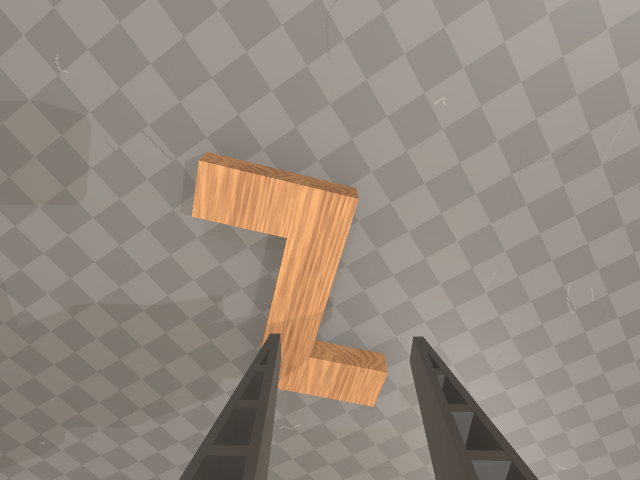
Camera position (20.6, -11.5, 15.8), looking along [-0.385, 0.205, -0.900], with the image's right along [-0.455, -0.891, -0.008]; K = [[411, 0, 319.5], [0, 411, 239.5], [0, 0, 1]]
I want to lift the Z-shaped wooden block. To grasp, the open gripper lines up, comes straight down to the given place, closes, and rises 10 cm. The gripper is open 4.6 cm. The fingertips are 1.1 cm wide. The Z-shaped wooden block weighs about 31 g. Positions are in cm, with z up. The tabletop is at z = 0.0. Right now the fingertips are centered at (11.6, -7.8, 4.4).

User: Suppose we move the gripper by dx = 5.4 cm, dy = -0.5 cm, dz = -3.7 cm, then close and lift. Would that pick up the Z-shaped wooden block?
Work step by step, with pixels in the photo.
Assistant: Open fingertips: (232, 176) and (353, 179)
Their height above the table: 0.7 cm
Way in: a finger hits the Z-shaped wooden block at (231, 195).
Answer: No.
